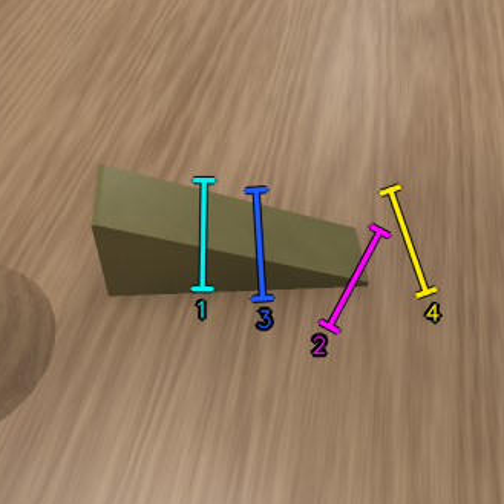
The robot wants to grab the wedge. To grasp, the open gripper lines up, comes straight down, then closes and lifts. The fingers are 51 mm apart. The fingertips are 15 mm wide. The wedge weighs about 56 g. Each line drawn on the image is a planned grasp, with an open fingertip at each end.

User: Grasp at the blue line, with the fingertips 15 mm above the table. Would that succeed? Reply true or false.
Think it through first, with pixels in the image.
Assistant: Open fingertips: (256, 190) and (262, 298)
Way in: clear.
The fingers overlap it by 9 mm from their tips.
Width at the pads: 26 mm
Once gripped, the pads press on it head-on.
Weight: about 56 g
Center of mass: (201, 241), 21 mm horizontally from the middle of where it's gripped
The pads can hold that.
Answer: true
